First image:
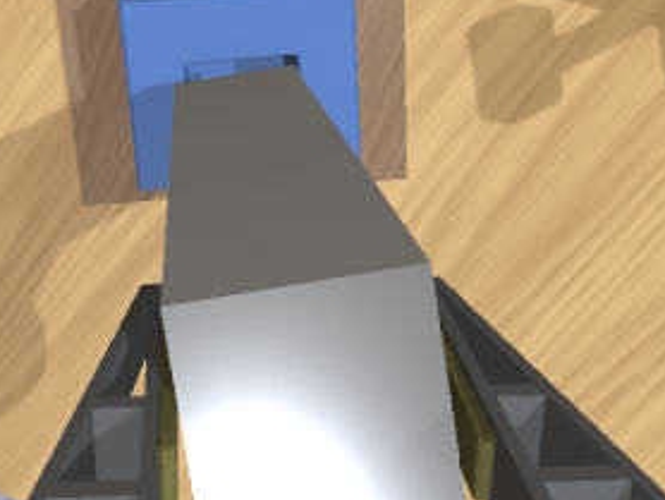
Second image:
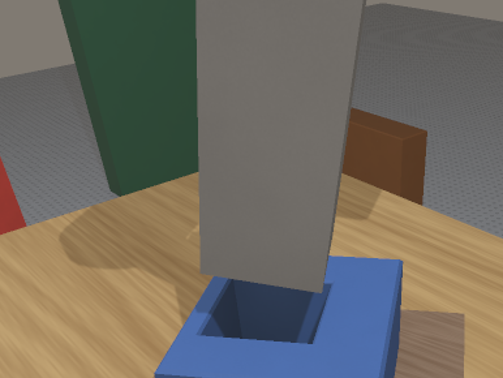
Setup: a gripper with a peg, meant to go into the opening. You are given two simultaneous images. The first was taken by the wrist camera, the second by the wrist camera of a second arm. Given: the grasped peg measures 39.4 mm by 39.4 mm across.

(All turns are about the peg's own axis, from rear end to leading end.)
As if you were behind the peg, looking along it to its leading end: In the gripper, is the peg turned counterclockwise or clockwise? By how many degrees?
Counterclockwise, 8°
